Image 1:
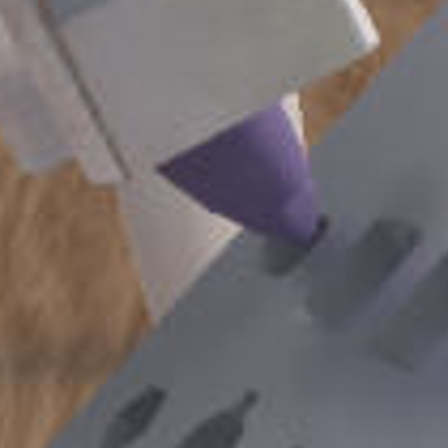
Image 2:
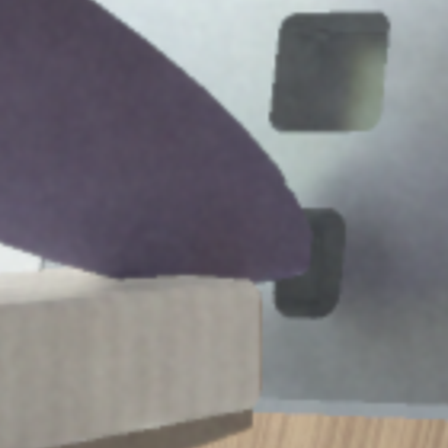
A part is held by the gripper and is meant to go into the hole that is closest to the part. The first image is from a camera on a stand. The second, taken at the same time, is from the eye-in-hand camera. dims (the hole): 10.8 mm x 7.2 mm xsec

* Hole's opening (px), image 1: (290, 243)
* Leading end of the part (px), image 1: (294, 230)
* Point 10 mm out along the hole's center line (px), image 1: (214, 172)
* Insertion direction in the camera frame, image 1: [0.61, 0.65, 0.45]
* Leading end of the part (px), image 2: (296, 251)
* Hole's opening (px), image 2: (309, 262)
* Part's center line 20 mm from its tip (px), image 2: (136, 165)
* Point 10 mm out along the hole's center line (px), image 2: (239, 252)
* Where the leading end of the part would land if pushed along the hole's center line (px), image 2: (301, 252)
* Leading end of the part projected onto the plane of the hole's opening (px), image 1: (300, 236)
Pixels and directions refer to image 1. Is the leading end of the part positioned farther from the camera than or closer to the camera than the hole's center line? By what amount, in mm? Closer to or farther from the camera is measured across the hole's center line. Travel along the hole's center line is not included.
1 mm closer
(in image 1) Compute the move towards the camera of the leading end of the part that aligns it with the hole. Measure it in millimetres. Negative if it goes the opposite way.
-1
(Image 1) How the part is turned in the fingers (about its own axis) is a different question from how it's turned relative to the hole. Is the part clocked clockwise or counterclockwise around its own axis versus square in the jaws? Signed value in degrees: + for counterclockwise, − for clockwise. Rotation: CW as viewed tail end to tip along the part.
16
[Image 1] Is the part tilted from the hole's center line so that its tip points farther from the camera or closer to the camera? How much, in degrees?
14° farther
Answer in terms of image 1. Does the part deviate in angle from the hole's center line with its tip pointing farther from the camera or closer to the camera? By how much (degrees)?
14° farther
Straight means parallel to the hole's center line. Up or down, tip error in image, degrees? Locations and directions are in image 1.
Down 7°
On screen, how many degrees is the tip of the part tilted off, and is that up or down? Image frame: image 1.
7°, down
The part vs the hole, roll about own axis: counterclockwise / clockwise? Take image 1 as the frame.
Counterclockwise
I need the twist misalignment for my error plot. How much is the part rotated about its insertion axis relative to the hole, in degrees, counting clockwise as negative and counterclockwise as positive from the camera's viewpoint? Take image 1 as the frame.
14°
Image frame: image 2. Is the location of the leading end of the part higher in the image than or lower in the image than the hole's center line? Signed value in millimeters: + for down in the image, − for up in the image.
-1
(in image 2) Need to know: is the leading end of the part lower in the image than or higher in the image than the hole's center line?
Higher
